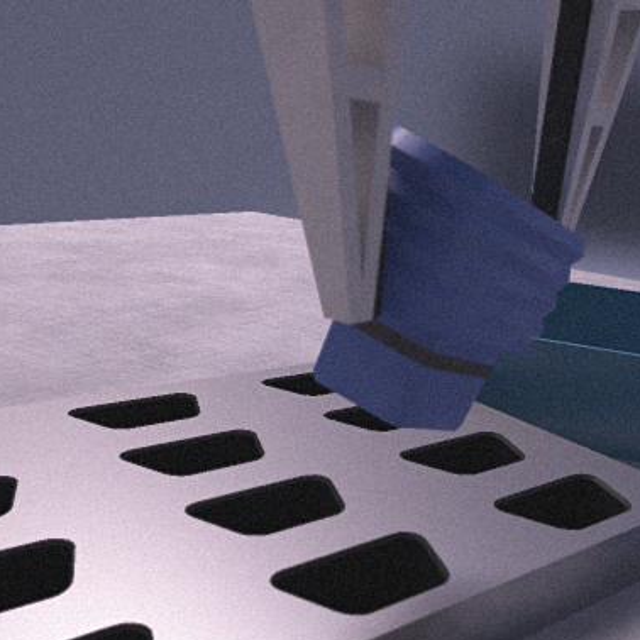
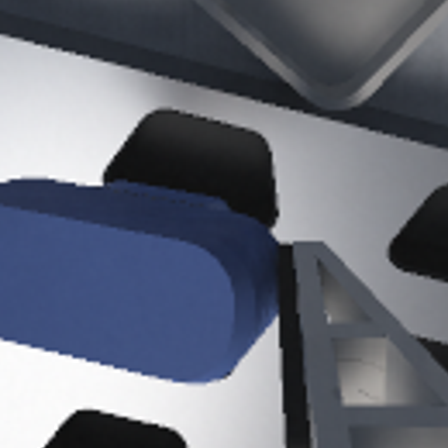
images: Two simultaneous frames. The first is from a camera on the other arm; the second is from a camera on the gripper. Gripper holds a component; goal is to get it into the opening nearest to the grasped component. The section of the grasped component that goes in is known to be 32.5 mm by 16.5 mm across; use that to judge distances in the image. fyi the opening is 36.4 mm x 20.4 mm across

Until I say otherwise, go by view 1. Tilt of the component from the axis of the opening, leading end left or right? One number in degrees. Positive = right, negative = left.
-21
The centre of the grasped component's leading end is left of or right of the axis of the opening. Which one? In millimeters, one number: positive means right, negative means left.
2.8
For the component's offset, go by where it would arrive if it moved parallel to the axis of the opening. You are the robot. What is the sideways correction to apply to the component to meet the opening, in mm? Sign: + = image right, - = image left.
-2.8 mm
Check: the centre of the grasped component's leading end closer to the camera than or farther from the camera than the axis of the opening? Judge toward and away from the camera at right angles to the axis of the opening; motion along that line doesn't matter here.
farther
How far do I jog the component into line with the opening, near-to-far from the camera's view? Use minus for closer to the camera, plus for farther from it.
-2.2 mm
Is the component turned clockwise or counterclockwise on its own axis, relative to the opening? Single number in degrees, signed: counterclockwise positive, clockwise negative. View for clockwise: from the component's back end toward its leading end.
9
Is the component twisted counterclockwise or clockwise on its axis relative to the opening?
counterclockwise
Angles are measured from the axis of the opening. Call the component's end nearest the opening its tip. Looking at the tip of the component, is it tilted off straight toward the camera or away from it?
Toward
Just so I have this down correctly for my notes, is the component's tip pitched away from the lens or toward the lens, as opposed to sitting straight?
Toward
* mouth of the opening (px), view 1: (372, 573)
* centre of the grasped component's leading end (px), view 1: (397, 406)
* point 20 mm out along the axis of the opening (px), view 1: (377, 481)
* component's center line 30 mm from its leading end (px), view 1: (478, 235)
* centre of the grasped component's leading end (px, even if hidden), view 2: (165, 236)
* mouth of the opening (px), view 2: (198, 168)
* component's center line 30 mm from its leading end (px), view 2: (89, 274)
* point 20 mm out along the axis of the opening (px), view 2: (191, 208)
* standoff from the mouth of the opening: 33.6 mm
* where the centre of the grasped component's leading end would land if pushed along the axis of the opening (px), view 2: (182, 163)
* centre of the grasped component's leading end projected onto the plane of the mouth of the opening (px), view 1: (386, 568)
